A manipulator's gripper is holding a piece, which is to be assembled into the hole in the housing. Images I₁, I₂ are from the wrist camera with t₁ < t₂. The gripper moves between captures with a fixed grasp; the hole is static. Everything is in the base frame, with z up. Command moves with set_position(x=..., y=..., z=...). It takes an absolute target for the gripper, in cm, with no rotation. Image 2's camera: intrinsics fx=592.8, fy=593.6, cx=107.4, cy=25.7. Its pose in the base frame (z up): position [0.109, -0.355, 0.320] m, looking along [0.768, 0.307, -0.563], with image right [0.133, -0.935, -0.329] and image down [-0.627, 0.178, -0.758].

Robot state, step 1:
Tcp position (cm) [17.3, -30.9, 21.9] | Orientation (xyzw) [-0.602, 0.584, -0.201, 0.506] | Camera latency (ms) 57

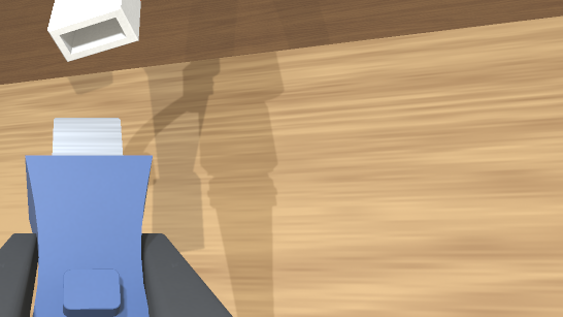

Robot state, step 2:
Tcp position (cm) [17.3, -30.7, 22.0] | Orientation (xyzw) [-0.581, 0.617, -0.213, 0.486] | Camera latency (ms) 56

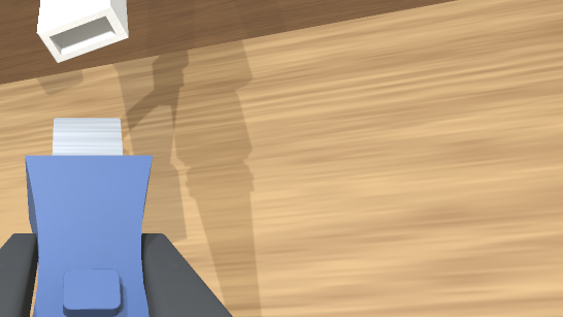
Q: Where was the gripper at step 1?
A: [17.3, -30.9, 21.9]
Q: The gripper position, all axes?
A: [17.3, -30.7, 22.0]
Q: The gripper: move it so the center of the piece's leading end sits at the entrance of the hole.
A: set_position(x=20.2, y=-30.2, z=22.5)
